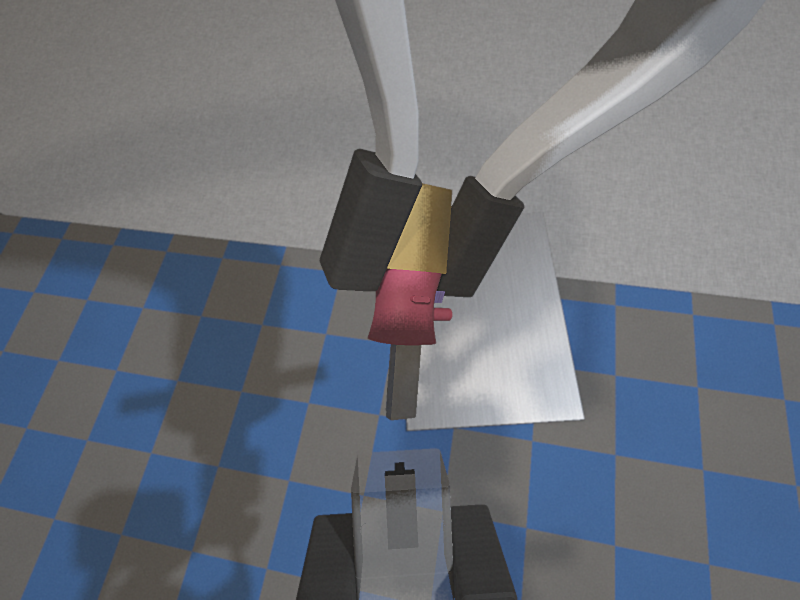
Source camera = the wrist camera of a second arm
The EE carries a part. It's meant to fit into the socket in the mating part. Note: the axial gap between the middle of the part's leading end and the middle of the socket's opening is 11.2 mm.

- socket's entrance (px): (399, 468)
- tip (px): (396, 415)
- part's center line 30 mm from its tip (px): (407, 259)
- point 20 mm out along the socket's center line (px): (394, 368)
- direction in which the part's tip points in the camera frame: [-0.07, 1.00, 0.03]
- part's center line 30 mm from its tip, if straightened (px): (388, 259)
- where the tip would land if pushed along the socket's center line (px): (398, 472)
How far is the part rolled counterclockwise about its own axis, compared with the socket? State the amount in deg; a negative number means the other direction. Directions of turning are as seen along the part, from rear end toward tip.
+29
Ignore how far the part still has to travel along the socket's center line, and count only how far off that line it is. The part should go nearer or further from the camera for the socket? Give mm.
Further, 1.6 mm.
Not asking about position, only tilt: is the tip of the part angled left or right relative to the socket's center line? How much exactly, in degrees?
left, 7 degrees
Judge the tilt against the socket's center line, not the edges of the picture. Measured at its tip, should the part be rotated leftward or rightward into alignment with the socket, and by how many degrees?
Rightward, 7°
